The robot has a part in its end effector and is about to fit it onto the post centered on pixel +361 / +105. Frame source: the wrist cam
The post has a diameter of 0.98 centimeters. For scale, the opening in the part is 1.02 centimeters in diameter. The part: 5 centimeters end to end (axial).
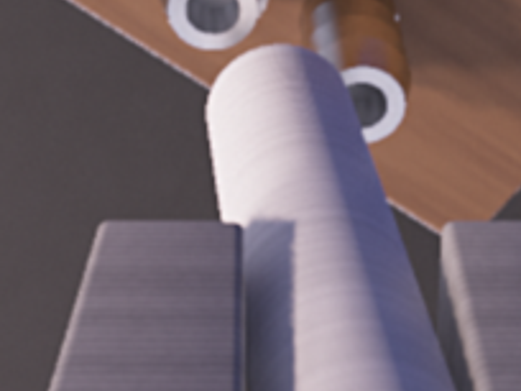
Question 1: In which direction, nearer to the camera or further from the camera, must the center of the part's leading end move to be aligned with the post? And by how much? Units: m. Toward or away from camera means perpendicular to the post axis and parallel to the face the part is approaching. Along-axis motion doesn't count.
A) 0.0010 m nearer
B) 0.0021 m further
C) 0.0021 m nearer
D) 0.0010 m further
B
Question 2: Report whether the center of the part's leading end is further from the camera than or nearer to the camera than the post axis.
nearer
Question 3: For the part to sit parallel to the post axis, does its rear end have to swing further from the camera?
yes
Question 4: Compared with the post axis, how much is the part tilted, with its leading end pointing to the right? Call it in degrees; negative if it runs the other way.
-5.3
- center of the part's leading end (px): (279, 109)
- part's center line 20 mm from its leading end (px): (309, 232)
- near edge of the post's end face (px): (357, 68)
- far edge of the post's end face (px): (364, 142)
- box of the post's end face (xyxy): [318, 67, 404, 142]
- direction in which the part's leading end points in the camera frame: [-0.08, -0.29, 0.95]
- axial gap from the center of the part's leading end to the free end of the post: 0.0028 m
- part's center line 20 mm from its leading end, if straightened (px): (286, 251)
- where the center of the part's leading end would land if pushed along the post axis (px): (278, 92)
